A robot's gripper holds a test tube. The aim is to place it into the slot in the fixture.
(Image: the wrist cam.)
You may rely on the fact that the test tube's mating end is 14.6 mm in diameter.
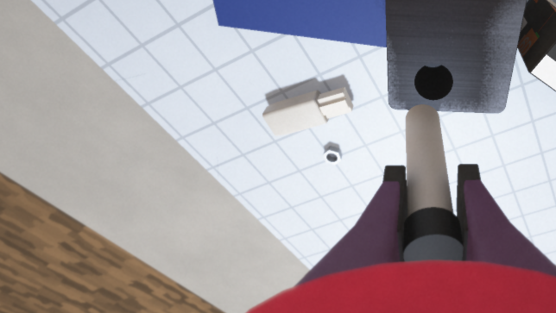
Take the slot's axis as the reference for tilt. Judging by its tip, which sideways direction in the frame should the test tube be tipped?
Right

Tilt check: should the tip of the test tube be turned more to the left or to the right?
right

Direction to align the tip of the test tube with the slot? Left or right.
right

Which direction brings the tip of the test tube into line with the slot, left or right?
right

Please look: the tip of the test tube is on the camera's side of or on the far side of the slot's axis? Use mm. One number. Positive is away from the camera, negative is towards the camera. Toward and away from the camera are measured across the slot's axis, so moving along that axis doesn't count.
+15.3

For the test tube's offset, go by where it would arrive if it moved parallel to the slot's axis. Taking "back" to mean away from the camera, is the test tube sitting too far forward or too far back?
too far back

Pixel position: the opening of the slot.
(433, 82)

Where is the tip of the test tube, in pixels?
(422, 118)

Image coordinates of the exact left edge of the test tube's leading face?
(406, 119)

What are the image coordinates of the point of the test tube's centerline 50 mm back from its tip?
(429, 197)

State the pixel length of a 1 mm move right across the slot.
2.5

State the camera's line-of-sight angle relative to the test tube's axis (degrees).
31°

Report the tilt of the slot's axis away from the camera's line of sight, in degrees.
25°

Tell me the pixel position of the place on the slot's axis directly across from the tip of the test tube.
(433, 84)

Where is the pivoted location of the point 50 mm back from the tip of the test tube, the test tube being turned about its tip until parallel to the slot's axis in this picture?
(421, 196)

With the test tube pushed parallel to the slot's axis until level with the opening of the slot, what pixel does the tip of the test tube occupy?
(422, 116)
